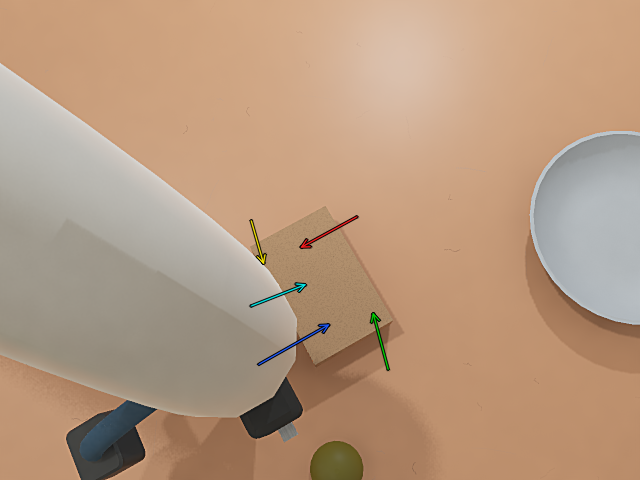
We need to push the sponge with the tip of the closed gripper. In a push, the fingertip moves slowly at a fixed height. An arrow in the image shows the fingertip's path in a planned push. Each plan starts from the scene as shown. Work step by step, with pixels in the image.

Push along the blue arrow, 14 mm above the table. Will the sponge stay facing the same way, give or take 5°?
Center of mass: (320, 286)
Path: (258, 364) to (328, 325)
Looking along the push, its line passes 30 mm right of the center of mass.
Pushing on the right turns it counterclockwise.
Answer: No

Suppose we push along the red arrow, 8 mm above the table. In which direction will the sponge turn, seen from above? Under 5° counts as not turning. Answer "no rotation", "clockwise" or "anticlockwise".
Center of mass: (320, 286)
Path: (356, 216) to (301, 247)
Looking along the push, its line passes 37 mm right of the center of mass.
Pushing on the right turns it counterclockwise.
Answer: anticlockwise
